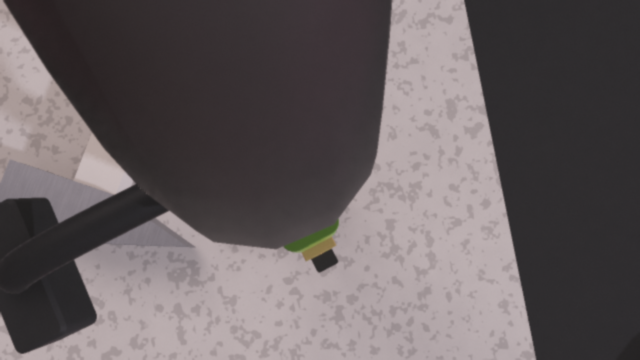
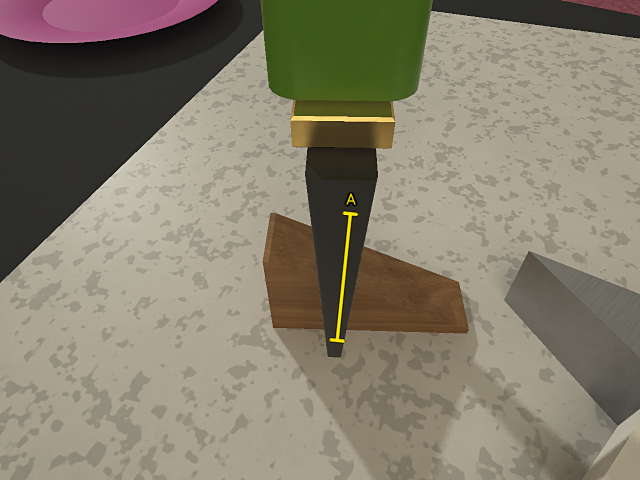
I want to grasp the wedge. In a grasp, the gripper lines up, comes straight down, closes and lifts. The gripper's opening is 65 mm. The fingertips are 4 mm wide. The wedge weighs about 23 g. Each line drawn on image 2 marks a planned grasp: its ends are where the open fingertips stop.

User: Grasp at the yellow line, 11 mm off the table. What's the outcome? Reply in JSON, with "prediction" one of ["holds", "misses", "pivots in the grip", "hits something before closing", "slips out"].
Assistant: {"prediction": "holds"}

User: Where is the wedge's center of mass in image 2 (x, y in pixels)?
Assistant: (342, 285)
